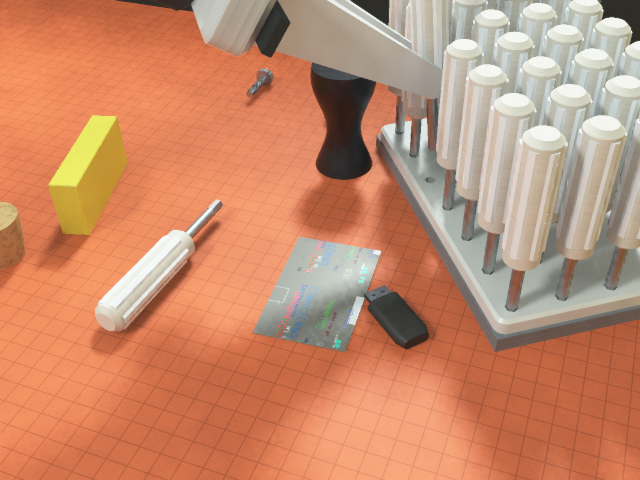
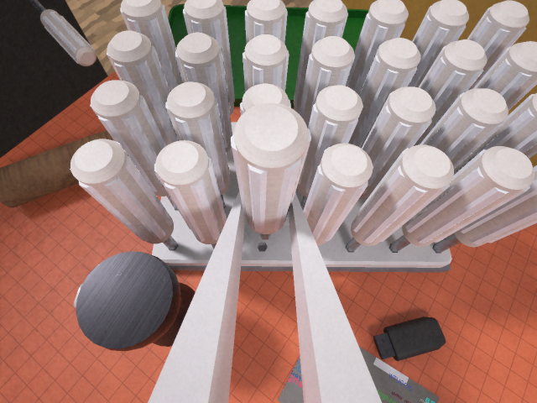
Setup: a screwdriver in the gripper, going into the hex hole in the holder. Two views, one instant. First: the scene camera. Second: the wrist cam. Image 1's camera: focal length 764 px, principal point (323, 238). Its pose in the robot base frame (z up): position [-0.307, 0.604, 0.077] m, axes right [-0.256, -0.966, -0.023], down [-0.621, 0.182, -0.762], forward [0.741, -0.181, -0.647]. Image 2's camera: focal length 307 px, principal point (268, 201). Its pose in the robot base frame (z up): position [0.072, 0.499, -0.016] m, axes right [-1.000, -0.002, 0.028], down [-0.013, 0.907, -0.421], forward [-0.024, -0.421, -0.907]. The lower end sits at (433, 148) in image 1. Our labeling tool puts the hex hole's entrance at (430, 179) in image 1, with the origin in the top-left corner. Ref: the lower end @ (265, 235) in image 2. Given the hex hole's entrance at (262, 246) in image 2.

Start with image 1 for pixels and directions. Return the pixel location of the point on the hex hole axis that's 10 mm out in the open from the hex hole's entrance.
(431, 167)

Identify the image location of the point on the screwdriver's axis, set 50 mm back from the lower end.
(431, 79)

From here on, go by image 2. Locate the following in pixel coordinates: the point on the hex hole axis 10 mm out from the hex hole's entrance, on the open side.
(262, 242)

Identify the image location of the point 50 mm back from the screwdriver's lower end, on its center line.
(266, 210)

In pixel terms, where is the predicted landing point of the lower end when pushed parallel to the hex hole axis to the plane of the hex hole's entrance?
(264, 247)

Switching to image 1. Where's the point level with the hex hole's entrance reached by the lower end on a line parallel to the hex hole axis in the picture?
(430, 181)

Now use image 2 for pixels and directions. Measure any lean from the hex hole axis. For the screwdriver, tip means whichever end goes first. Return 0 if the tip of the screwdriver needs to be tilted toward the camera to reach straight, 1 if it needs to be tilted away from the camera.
0

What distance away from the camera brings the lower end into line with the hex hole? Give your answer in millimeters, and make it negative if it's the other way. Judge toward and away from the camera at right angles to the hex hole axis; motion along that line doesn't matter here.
0
